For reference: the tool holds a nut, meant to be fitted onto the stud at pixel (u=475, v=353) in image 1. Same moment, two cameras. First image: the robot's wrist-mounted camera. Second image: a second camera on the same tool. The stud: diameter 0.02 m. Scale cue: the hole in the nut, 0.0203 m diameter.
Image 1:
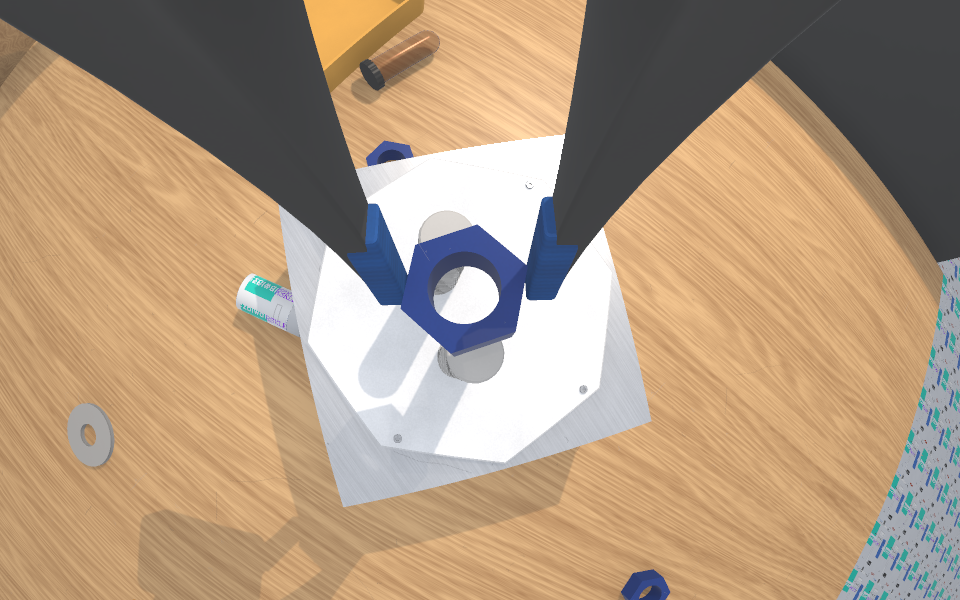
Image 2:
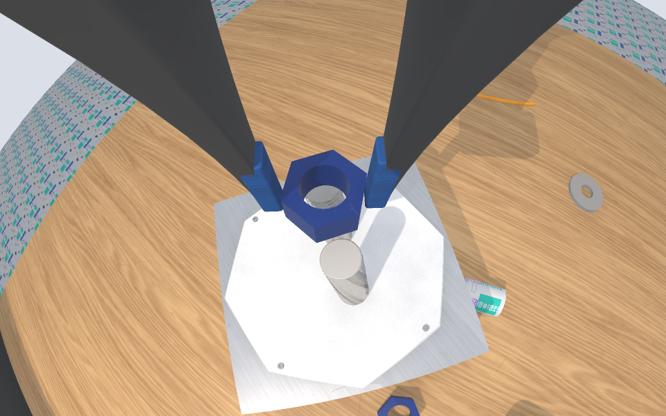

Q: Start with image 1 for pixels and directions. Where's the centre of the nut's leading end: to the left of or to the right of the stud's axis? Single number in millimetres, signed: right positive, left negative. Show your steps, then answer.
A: Leading end at (466, 298), stud at (475, 353)
Gap along the axis ≈ 9.2 mm
Pushed straight on, it lands at (463, 302)
Its miss has a component of 12.8 px left
Scale that way ≈ 3.03 px/mm
Offset = 12.8 / 3.03 = 4.2 mm
=> -4.2
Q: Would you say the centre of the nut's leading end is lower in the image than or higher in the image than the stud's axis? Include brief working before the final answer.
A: Leading end at (466, 298), stud at (475, 353)
Gap along the axis ≈ 9.2 mm
Pushed straight on, it lands at (463, 302)
Its miss has a component of 51.2 px toward the top of the picture
Scale that way ≈ 3.04 px/mm
Offset = 51.2 / 3.04 = 16.8 mm
=> Higher
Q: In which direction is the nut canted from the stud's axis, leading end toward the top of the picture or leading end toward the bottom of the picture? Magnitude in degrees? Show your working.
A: Leading end at (466, 298)
10 mm back along its center line: (465, 292)
If it were straight, that would be at (469, 293)
The difference has a component of 1.0 px toward the top of the picture
At about 3.42 px/mm, that's 1.0 / 3.42 = 0.3 mm
Its back end leans asin(0.3 / 10) = 2° that way, so its leading end points toward the bottom of the picture
=> Down, 2 deg
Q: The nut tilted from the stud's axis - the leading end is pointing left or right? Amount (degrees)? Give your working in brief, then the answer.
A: Leading end at (466, 298)
10 mm back along its center line: (465, 292)
If it were straight, that would be at (469, 293)
The difference has a component of 4.8 px left
At about 3.45 px/mm, that's 4.8 / 3.45 = 1.4 mm
Its back end leans asin(1.4 / 10) = 8° that way, so its leading end points right
=> Right, 8 deg
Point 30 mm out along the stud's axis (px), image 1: (490, 350)
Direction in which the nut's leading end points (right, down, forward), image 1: [0.01, 0.15, 0.99]
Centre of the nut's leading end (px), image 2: (325, 205)
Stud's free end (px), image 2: (320, 184)
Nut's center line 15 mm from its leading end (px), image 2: (324, 188)
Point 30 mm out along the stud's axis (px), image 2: (307, 147)
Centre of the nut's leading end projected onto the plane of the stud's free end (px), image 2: (328, 214)
